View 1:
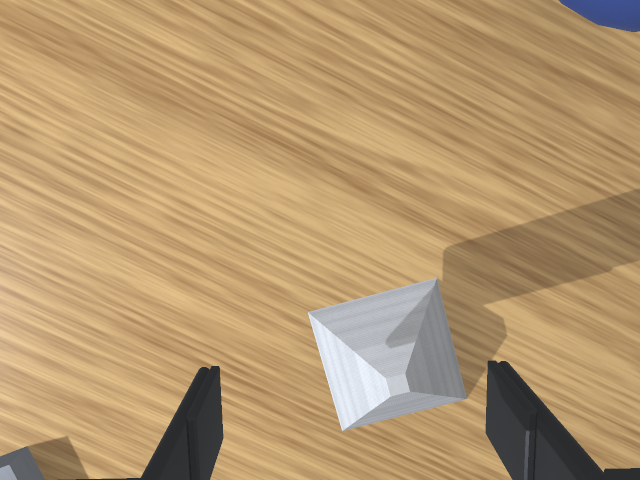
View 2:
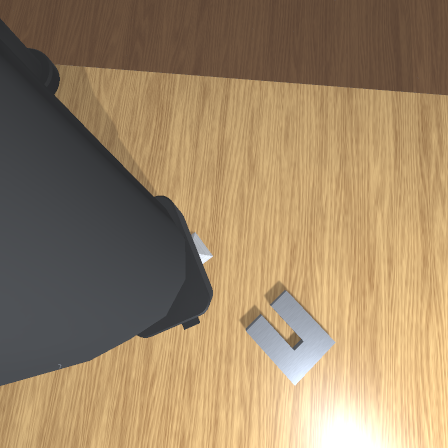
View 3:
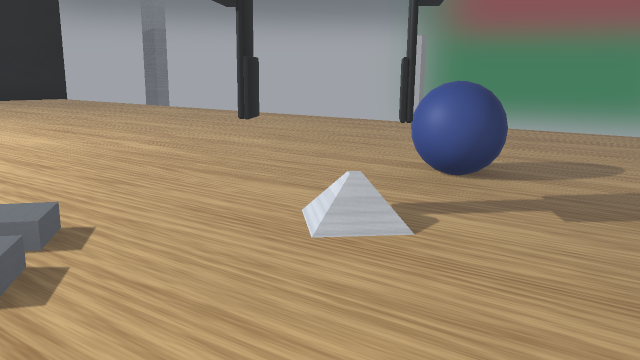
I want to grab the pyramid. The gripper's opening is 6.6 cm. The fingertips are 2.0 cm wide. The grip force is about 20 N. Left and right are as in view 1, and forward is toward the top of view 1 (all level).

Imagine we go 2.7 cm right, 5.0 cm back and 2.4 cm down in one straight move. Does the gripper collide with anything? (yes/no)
no
